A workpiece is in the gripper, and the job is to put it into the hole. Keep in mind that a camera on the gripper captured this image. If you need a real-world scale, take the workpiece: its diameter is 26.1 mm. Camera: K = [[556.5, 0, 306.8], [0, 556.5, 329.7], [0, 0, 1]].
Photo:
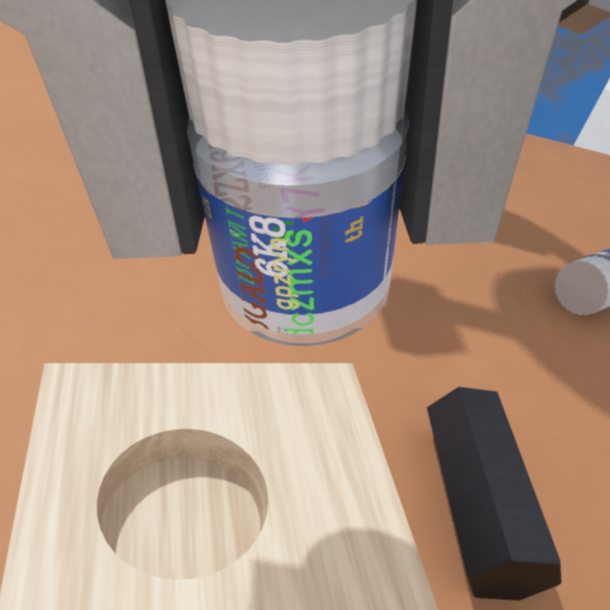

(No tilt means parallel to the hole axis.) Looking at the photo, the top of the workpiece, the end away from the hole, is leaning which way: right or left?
left
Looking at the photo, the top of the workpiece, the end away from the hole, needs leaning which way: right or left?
right
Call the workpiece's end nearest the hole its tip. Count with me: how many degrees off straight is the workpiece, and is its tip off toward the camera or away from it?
10 degrees, away from the camera.
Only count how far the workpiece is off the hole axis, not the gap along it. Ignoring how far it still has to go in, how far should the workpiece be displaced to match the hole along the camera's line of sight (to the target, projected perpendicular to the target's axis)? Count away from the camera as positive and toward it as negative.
-8.5 mm
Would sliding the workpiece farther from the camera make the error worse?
Yes
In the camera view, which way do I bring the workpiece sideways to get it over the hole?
To the left
